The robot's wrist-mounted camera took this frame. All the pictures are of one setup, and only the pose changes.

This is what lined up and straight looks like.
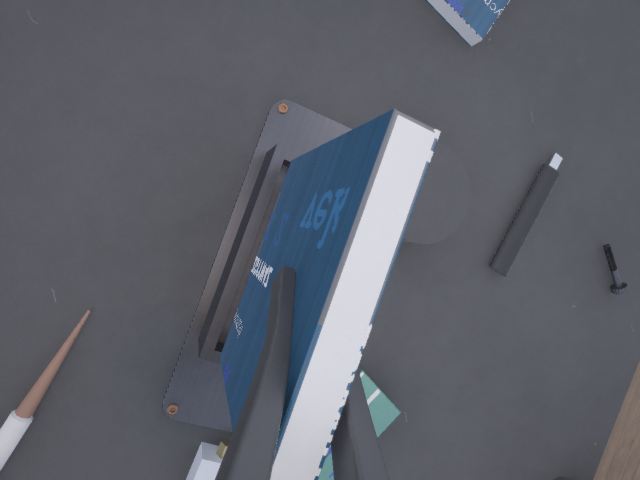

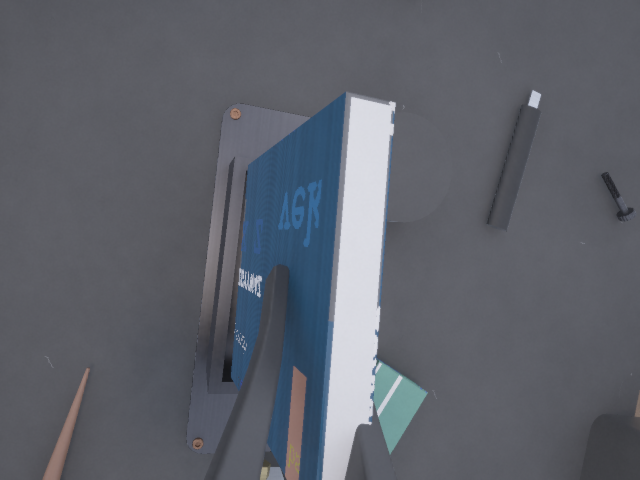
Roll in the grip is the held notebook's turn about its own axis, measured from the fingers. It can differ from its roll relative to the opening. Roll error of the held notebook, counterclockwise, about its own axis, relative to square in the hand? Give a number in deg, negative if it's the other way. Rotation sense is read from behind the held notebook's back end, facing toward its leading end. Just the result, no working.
+15
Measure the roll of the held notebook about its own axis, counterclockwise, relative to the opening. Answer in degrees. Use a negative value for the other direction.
+1
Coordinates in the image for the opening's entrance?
(250, 278)
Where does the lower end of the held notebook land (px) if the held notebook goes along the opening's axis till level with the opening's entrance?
(251, 269)

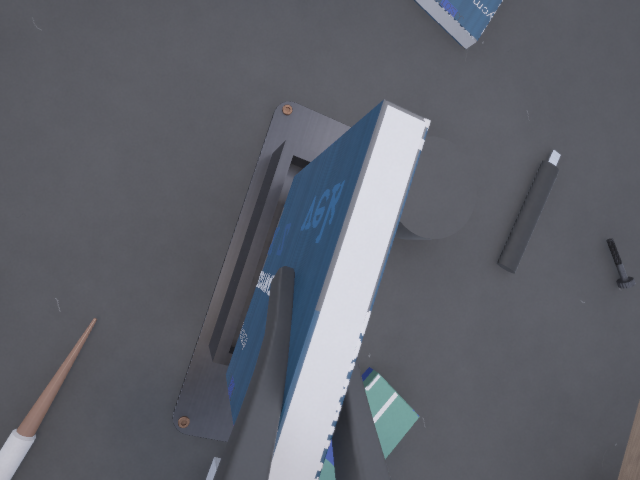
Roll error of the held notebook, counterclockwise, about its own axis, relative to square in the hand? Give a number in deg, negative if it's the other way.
0
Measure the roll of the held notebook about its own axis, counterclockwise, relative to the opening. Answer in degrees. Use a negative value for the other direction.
-1
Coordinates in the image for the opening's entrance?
(277, 256)
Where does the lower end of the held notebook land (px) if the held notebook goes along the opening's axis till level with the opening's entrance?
(271, 276)

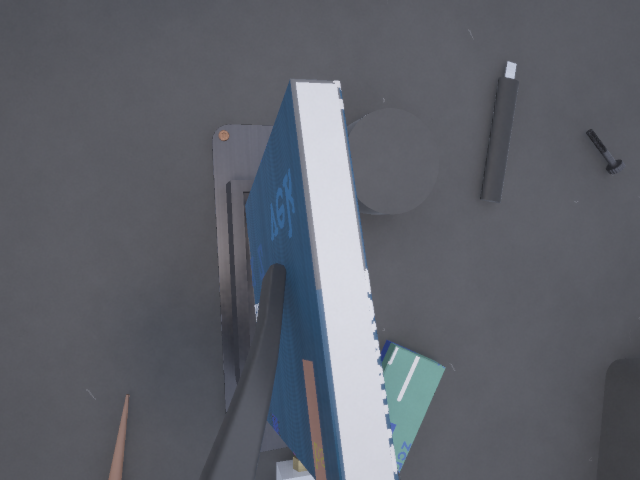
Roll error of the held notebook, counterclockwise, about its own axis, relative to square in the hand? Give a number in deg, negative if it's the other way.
+22
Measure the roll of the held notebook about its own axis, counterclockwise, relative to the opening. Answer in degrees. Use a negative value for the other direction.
+1
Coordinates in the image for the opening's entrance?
(263, 291)
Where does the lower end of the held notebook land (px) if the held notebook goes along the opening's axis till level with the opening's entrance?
(262, 298)

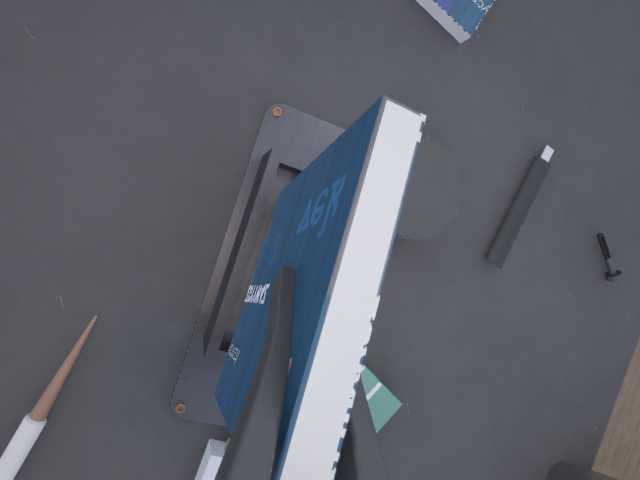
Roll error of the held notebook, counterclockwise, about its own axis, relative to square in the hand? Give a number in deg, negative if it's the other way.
0
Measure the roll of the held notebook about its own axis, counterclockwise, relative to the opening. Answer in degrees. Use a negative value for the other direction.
-2
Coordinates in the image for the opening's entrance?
(264, 260)
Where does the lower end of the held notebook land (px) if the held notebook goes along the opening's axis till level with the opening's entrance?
(255, 284)

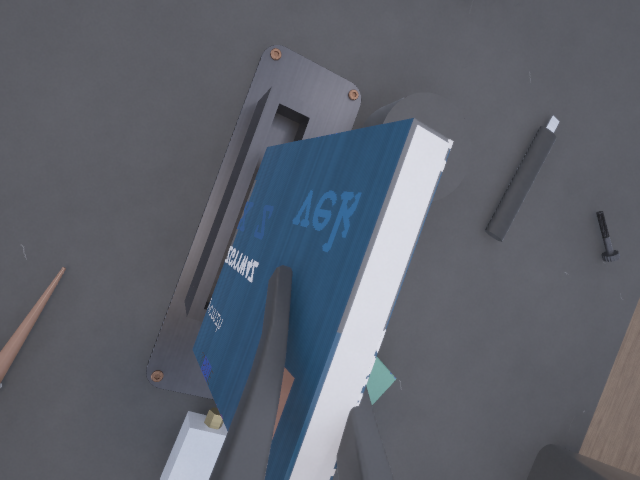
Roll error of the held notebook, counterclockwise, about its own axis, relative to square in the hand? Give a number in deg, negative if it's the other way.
0
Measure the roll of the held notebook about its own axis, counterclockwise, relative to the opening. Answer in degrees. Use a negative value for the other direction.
0
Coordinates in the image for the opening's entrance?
(258, 211)
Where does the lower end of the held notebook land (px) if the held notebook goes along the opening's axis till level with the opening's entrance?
(242, 251)

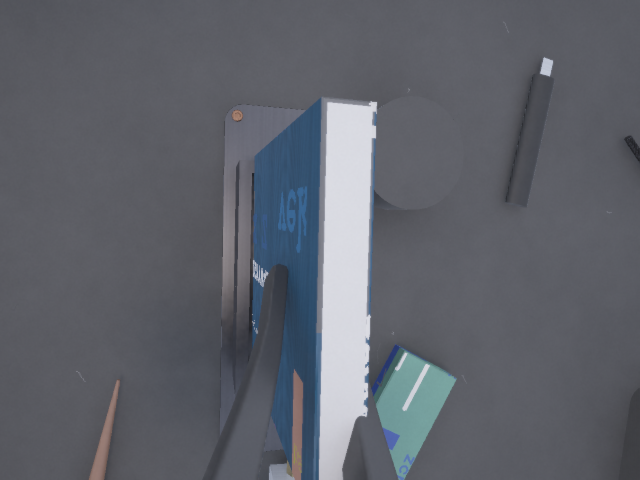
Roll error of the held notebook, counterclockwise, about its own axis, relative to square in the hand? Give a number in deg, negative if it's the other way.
+19
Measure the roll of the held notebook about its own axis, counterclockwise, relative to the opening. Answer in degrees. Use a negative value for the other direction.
+1
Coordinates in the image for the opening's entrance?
(266, 280)
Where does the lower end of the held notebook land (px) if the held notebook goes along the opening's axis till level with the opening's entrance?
(266, 261)

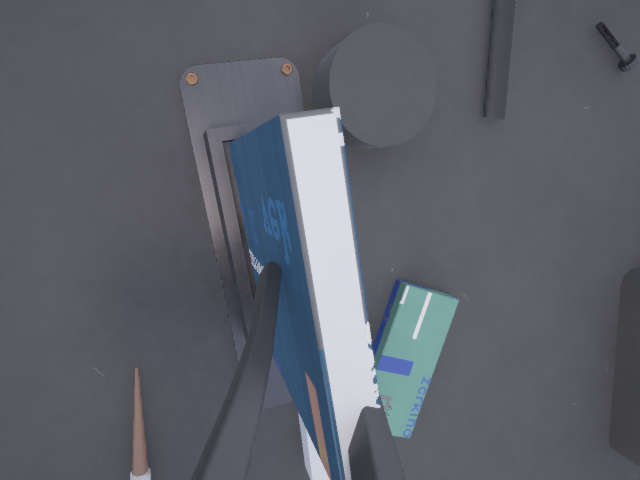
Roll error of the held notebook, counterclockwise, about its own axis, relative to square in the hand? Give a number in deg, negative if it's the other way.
+31
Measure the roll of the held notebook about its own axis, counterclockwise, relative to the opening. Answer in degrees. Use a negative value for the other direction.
0
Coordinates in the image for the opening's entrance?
(260, 247)
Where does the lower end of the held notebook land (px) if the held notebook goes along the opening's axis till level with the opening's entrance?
(262, 247)
